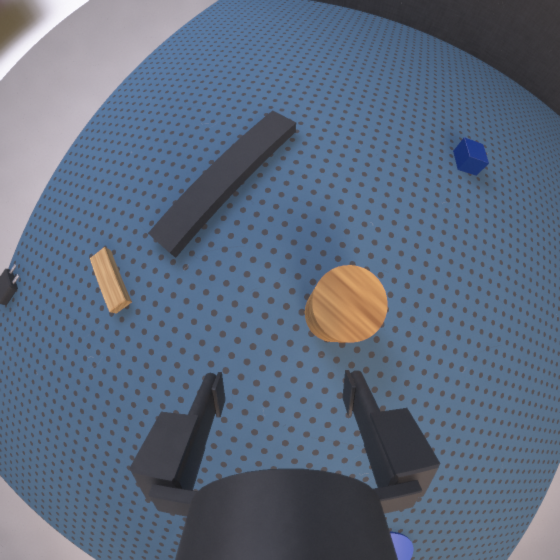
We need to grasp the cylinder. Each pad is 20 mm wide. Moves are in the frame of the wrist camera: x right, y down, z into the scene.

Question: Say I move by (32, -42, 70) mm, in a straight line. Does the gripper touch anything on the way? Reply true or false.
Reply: true

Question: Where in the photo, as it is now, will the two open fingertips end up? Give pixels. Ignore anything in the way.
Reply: (280, 301) and (363, 299)

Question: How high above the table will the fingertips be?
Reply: 37 mm

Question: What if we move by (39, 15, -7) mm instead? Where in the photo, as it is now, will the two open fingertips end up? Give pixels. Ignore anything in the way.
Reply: (294, 416) and (408, 405)

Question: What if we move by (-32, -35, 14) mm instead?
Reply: (176, 321) and (286, 321)

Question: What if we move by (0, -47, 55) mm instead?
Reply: (236, 297) and (328, 295)

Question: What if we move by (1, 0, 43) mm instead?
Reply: (237, 364) and (332, 362)
